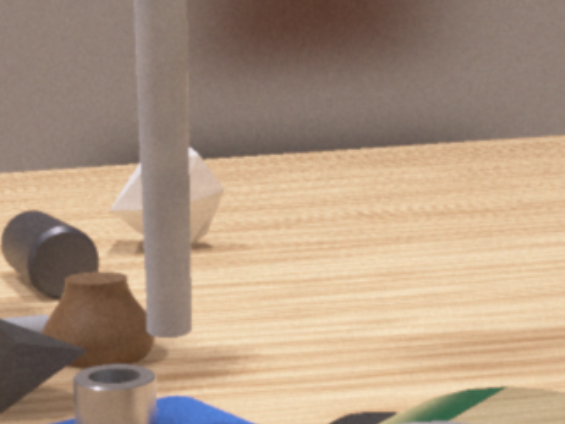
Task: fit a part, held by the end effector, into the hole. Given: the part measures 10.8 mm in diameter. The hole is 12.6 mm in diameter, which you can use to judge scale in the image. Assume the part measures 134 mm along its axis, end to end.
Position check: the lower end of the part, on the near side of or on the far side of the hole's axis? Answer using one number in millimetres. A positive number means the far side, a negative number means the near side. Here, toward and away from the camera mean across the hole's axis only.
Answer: 6.4
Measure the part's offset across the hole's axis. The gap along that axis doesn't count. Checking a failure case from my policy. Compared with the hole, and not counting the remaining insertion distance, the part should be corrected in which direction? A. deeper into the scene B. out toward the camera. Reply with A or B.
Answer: B
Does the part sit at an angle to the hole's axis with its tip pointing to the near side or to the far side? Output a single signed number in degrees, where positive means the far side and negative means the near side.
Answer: 8
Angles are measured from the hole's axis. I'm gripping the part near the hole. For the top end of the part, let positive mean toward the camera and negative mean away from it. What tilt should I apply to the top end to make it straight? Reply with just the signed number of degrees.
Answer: -8
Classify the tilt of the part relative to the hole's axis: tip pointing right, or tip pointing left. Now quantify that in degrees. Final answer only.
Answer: Right, 1°
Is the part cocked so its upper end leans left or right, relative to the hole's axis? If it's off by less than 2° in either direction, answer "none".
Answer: none
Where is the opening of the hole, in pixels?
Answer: [114, 375]
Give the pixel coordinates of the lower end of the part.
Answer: [169, 329]
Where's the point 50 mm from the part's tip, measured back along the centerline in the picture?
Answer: [163, 117]
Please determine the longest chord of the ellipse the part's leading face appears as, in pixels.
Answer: 45 px
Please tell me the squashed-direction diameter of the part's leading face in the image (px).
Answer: 17 px
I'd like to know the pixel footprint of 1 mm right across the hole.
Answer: 4.2
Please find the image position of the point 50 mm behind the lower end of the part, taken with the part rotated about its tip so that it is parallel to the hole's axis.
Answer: [166, 113]
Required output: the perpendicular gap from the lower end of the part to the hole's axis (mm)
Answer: 15.0 mm
